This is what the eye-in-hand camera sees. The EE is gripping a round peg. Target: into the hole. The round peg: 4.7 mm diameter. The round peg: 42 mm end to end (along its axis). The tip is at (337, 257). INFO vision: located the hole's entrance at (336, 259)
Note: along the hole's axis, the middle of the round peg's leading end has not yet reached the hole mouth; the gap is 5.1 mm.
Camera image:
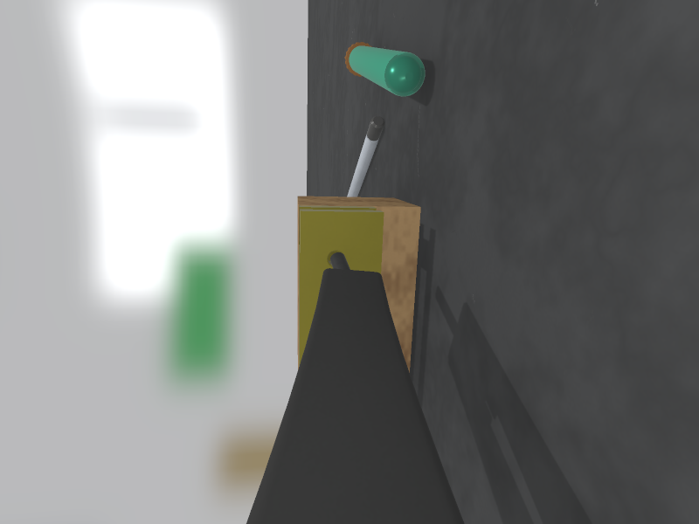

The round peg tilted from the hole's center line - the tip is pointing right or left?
Left
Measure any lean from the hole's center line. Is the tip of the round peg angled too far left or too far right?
Too far left
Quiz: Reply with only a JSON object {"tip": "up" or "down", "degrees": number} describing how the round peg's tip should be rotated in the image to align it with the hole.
{"tip": "down", "degrees": 22}
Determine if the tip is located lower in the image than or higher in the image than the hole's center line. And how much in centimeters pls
0.2 cm higher
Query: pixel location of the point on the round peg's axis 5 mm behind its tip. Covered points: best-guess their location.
(340, 266)
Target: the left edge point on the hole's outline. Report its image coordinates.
(328, 259)
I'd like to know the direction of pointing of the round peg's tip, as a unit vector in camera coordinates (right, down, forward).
[-0.24, -0.57, 0.78]
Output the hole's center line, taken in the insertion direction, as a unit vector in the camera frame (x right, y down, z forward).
[-0.13, -0.23, 0.96]
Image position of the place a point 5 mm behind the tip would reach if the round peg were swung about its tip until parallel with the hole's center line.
(338, 261)
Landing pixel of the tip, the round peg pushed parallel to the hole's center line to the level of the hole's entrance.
(335, 253)
